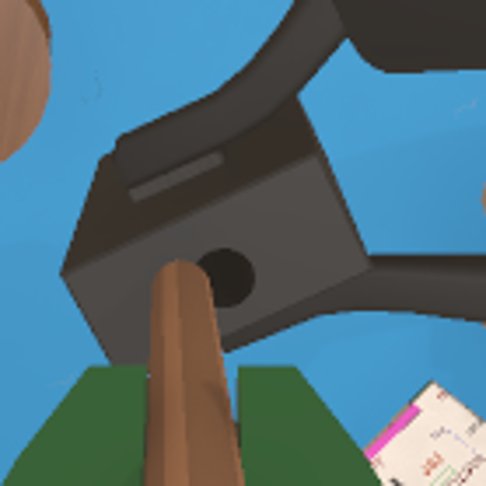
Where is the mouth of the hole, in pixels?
(223, 278)

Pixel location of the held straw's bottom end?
(181, 289)

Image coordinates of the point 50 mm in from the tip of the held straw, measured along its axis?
(189, 411)

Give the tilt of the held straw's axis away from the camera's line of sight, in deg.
13°

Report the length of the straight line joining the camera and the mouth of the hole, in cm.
16.2 cm

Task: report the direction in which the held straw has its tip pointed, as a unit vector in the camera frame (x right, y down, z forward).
[-0.03, -0.20, 0.98]

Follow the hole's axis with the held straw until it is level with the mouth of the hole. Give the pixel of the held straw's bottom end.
(181, 287)

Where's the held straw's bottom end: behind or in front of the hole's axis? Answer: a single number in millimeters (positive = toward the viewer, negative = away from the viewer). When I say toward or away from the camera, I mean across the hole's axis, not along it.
-1

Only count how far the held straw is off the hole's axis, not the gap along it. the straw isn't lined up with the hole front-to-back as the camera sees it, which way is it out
back, away from the camera

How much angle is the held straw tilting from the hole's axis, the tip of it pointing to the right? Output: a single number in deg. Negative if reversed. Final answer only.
-2

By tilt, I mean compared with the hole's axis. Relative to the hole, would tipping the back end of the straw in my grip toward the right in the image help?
No

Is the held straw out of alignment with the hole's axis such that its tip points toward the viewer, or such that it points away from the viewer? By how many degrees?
Away, 7°

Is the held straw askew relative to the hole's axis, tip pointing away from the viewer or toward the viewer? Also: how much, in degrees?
Away, 7°
